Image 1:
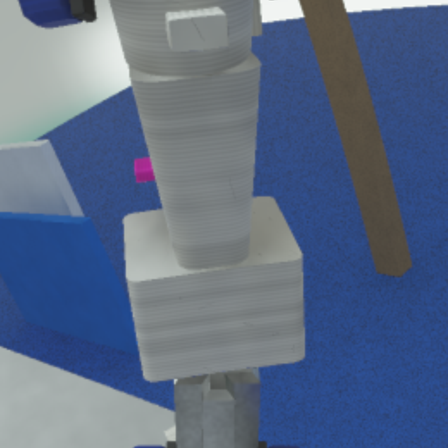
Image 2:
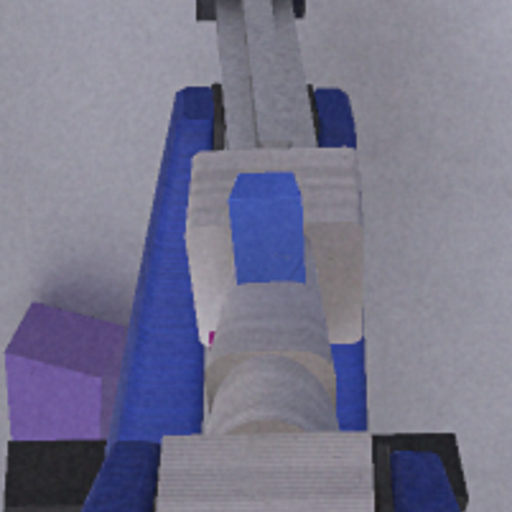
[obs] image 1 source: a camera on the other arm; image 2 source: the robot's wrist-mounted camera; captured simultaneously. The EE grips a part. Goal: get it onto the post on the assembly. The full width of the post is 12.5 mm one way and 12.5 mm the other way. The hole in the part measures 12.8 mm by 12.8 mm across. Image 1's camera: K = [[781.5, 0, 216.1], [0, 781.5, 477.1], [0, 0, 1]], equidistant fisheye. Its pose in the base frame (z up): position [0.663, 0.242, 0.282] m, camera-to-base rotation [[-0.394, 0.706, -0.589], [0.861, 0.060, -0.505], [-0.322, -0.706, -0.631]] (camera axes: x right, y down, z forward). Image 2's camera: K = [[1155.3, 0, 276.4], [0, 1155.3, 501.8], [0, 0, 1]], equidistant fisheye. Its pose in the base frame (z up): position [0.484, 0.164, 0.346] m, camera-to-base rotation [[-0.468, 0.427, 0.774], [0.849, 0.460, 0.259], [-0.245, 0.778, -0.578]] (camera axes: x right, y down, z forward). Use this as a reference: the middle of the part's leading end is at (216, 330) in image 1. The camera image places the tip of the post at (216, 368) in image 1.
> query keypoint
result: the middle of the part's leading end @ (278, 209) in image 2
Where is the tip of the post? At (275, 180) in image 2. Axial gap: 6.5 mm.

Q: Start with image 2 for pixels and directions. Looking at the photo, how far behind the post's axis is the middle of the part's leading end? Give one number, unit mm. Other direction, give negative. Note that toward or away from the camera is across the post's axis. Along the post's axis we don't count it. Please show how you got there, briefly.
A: Image 2: leading end at (278, 209), post at (275, 180)
Image 1: leading end at (216, 330), post at (216, 368)
Let g be the gap along the axis, d the offset away from image 2's camera, and s the offset to the right in image 2
s ≈ 0.0 mm
In image 2 it looks 4.0 mm out along the axis: 0.63 g + 0.78 d = 4.0
In image 1 it looks 5.4 mm out along the axis: 0.83 g - 0.55 d + 0.09 s = 5.4
Solving: g = 6.5 mm, d = -0.1 mm
Answer: -0.1

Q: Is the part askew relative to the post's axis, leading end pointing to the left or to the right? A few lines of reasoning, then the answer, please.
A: Leading end at (278, 209)
30 mm back along its center line: (276, 377)
If it were straight, that would be at (299, 375)
The difference has a component of 23.0 px to the left
At about 8.54 px/mm, that's 23.0 / 8.54 = 2.7 mm
Its tail end leans asin(2.7 / 30) = 5° that way, so its leading end points to the right
Answer: right

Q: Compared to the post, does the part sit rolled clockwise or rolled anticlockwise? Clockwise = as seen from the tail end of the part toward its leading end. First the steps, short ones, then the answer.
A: Across its leading end, its midline runs from (199, 212) to (358, 208)
Matched to the post, that would run from (199, 208) to (358, 212)
So it's rolled about 4° anticlockwise
Answer: anticlockwise
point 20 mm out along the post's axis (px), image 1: (216, 243)
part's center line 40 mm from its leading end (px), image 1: (186, 47)
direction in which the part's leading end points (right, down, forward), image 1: [0.09, 0.73, 0.67]
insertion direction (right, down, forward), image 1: [0.00, 0.74, 0.67]
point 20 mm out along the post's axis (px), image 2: (287, 279)
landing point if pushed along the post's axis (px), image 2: (275, 180)
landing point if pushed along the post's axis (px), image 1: (216, 368)

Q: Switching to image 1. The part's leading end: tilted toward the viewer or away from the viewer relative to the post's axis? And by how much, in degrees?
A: away, 1°
